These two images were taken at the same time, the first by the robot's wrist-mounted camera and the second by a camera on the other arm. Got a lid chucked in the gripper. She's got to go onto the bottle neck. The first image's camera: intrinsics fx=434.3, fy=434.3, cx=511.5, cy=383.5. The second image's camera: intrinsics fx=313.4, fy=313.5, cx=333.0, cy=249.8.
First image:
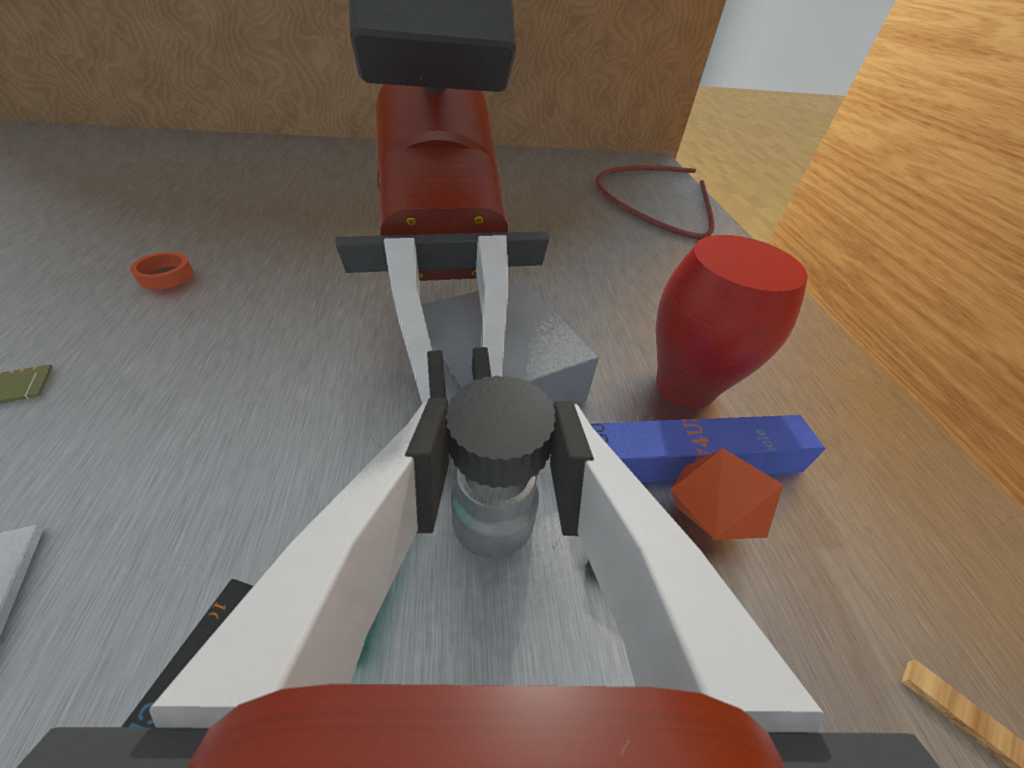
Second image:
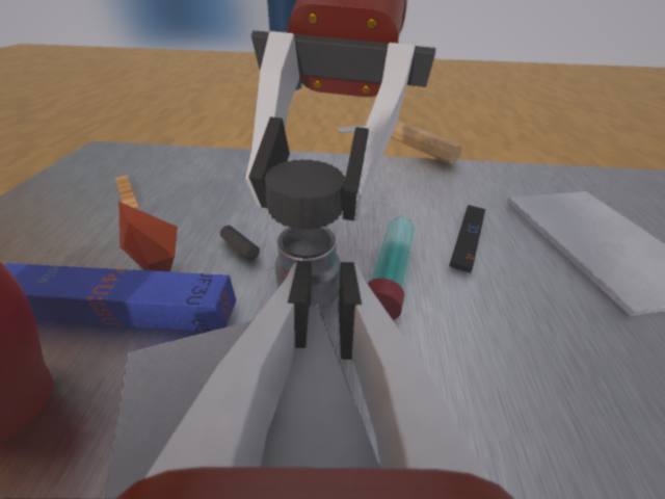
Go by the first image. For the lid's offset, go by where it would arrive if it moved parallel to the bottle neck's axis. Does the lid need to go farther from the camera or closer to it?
Farther from the camera, by 1 mm.
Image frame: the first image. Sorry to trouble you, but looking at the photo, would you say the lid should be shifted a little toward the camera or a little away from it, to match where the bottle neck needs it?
away
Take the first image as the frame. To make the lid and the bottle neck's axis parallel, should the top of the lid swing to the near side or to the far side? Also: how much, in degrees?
0°
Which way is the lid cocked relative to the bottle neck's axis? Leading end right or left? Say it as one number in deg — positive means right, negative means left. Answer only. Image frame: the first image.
2
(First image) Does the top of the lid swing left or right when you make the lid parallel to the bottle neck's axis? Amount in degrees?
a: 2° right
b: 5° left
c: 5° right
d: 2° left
a
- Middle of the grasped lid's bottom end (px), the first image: [500, 443]
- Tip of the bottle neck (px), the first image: [497, 471]
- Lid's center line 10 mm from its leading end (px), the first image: [500, 426]
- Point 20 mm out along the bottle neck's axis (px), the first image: [499, 441]
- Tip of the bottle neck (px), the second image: [306, 239]
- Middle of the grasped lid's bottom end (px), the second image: [305, 206]
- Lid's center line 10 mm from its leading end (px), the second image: [305, 189]
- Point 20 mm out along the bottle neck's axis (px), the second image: [305, 208]
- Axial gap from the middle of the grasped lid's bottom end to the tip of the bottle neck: 20 mm
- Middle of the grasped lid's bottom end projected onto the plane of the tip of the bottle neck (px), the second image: [307, 238]
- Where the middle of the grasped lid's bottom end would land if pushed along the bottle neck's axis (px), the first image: [497, 473]
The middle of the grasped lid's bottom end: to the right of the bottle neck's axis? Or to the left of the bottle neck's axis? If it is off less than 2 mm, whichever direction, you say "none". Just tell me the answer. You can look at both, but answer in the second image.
none
